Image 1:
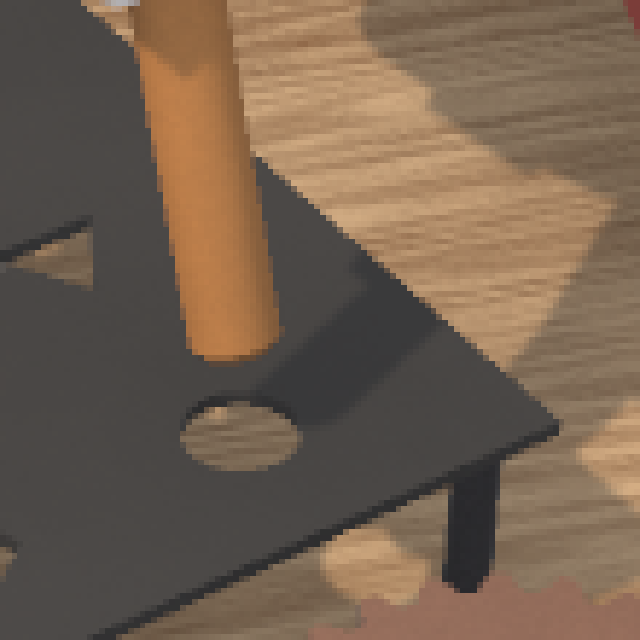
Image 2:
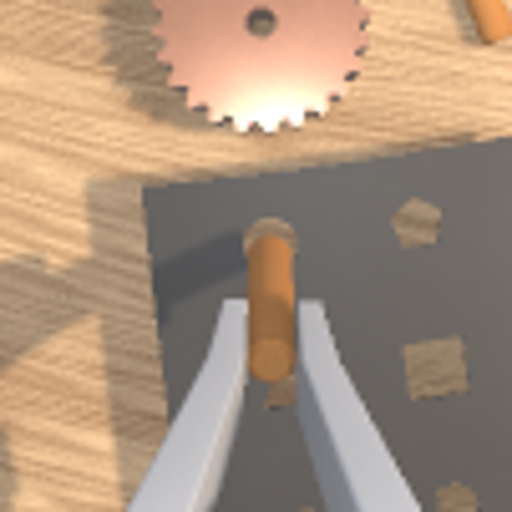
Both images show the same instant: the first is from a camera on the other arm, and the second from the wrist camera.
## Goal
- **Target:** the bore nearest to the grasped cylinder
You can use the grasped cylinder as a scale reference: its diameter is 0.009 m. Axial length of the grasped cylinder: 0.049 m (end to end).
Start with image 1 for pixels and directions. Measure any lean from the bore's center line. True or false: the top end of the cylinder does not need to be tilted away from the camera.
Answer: True
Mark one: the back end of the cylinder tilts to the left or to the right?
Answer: left
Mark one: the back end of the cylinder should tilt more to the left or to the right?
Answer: right
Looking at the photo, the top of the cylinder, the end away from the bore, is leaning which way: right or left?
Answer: left
